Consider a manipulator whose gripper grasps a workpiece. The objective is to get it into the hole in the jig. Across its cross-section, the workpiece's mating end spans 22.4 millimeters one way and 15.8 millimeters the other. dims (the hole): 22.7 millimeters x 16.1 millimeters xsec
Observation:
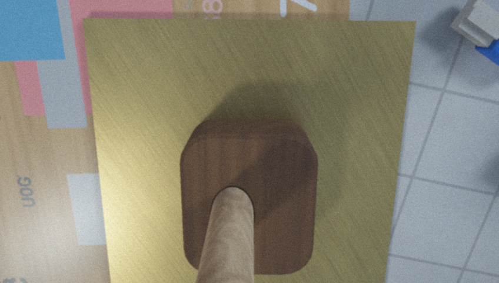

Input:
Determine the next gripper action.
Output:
It's lined up and straight, so guide it straight in.
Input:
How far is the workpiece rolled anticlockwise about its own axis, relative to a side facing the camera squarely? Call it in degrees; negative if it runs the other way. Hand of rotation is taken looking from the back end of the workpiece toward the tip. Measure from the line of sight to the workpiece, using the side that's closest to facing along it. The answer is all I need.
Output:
6
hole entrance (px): (232, 214)
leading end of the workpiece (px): (232, 214)
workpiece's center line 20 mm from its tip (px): (229, 242)
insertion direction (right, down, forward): [-0.01, -0.28, 0.96]
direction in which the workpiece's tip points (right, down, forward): [0.00, -0.28, 0.96]
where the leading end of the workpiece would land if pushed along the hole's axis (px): (232, 214)
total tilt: 0°
